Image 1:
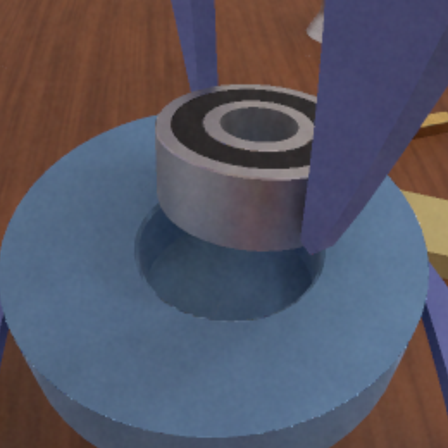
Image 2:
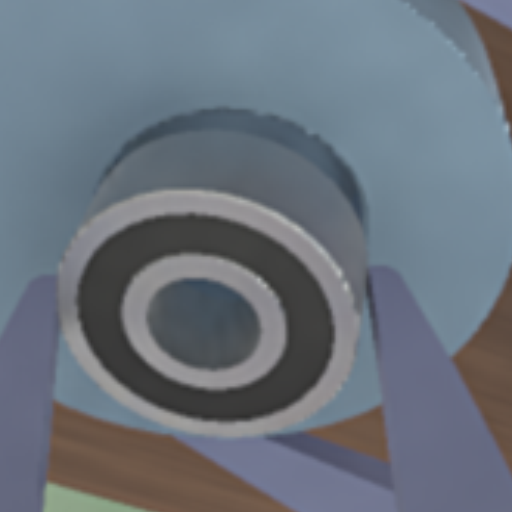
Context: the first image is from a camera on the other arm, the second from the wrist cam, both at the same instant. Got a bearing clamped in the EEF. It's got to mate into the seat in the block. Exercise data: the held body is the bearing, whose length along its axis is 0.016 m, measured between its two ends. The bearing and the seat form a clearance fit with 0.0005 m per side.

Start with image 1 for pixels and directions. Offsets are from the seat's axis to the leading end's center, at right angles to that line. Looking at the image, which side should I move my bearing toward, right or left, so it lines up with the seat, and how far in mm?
Left, 4.9 mm

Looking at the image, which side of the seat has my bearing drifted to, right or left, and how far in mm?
Right, 4.9 mm

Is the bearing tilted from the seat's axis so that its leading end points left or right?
left

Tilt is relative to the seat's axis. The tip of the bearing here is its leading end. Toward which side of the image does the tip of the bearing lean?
Left

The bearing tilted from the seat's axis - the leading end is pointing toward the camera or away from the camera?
toward

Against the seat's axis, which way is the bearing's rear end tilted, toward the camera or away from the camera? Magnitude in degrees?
away, 9 degrees

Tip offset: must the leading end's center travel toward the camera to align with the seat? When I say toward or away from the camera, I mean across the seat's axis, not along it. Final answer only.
yes

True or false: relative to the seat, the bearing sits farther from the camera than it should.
True
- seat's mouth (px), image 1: (229, 242)
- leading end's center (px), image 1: (254, 190)
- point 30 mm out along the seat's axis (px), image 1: (231, 136)
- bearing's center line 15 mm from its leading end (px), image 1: (259, 127)
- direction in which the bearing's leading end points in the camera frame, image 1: [-0.02, 0.70, 0.71]
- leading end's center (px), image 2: (225, 257)
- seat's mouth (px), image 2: (230, 225)
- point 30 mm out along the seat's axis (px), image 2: (217, 366)
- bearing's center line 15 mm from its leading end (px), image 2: (204, 321)
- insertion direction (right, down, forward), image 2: [0.09, -0.74, 0.67]
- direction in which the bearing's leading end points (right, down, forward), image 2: [0.21, -0.66, 0.72]
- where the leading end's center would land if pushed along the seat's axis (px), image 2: (230, 197)
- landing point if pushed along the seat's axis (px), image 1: (251, 234)
